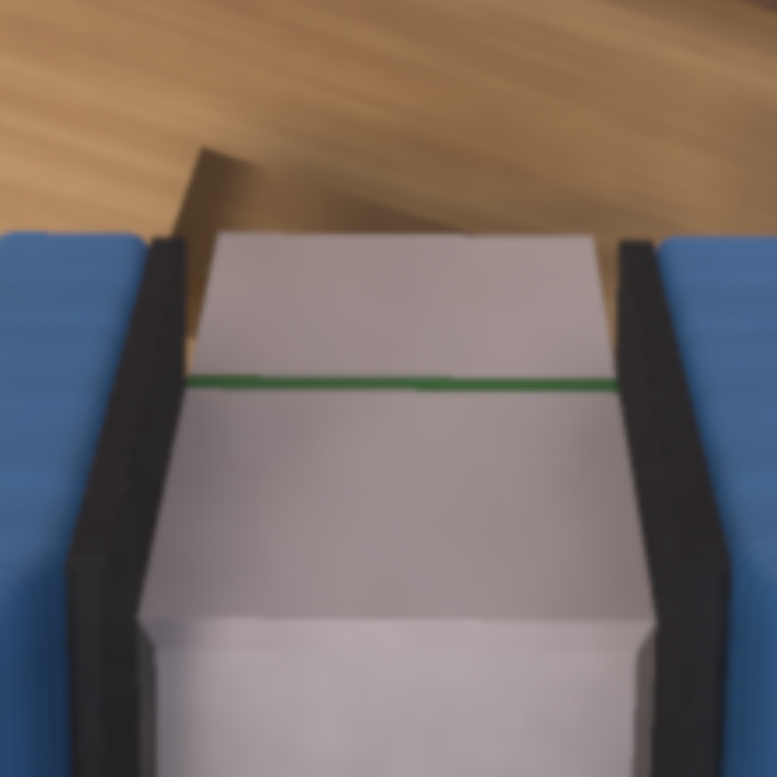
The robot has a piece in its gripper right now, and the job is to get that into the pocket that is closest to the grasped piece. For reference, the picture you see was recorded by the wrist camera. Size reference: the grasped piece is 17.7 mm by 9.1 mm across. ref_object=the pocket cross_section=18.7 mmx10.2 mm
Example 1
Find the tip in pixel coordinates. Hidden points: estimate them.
(405, 316)
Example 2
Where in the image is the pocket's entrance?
(344, 290)
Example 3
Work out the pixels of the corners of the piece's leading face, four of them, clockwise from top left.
(235, 240), (576, 243), (572, 391), (236, 388)
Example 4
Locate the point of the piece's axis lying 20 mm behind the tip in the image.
(399, 554)
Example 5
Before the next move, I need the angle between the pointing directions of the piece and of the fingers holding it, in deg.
1
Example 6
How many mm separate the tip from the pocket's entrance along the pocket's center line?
7.0 mm
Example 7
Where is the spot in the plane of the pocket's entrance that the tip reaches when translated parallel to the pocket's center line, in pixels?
(405, 253)
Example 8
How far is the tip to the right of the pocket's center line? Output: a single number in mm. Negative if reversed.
3.0
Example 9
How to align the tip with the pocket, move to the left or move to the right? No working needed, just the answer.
left
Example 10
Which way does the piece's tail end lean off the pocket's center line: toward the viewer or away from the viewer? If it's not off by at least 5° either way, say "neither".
neither
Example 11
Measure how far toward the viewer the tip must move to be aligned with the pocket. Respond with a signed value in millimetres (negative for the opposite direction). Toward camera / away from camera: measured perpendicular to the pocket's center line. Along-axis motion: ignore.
-2.1
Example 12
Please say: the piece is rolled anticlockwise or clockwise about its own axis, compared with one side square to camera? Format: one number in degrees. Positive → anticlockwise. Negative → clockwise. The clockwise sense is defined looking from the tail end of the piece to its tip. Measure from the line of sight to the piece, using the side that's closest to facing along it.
1
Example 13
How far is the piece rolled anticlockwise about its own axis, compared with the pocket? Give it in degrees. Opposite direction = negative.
18
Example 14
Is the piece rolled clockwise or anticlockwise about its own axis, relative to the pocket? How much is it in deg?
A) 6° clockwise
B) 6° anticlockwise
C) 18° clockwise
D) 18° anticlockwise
D
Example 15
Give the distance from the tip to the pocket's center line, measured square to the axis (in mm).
3.7
